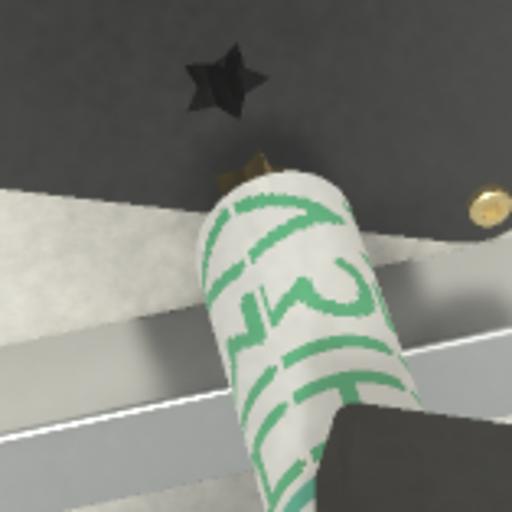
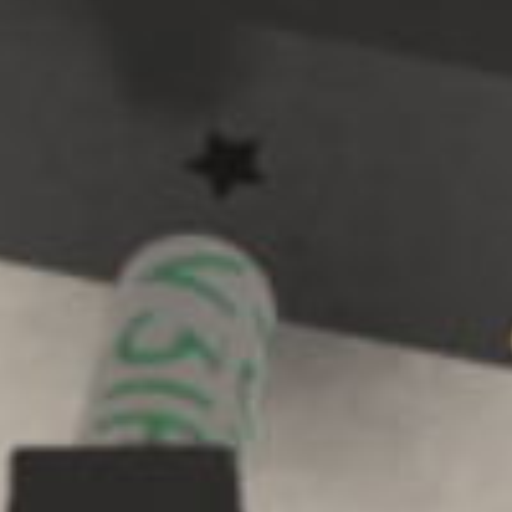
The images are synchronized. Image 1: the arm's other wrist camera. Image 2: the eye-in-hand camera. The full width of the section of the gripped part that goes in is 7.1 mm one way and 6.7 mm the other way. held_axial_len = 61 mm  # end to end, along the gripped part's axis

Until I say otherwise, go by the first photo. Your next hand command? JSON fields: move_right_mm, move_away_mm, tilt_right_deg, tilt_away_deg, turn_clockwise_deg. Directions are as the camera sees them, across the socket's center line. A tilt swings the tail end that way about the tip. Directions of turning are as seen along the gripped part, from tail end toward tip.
{"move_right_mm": -0.2, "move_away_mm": -0.2, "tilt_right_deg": -1, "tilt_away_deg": -2, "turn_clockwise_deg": 12}
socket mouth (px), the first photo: (223, 84)
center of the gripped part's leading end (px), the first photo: (254, 181)
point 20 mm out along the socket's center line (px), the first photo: (266, 230)
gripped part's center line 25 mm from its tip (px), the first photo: (322, 393)
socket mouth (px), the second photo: (227, 164)
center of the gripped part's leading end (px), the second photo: (207, 253)
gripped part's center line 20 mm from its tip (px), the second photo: (171, 401)
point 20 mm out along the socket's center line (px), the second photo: (201, 302)
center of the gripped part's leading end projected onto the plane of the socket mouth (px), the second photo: (224, 162)
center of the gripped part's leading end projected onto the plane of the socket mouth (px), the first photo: (226, 85)
